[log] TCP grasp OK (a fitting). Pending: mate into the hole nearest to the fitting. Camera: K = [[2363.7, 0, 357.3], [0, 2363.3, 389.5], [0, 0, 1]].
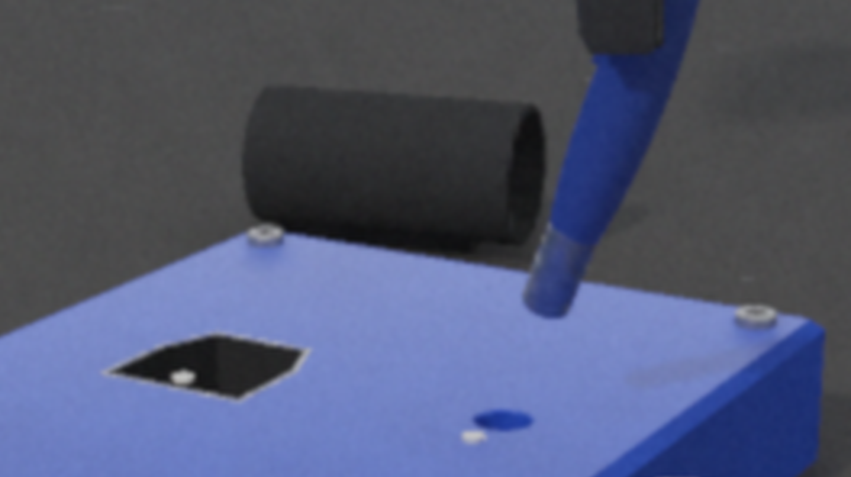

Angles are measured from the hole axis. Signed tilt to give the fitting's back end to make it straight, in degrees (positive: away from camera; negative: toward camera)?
+19°
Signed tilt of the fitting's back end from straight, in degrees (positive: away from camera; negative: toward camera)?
-19°
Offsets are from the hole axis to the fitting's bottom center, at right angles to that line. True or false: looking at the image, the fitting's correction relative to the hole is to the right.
False
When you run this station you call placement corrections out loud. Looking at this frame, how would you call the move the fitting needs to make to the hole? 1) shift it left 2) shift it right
1
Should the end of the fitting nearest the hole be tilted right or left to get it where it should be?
right
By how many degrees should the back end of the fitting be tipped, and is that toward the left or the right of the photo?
17°, toward the left.
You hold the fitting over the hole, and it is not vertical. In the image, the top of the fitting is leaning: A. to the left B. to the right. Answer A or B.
B
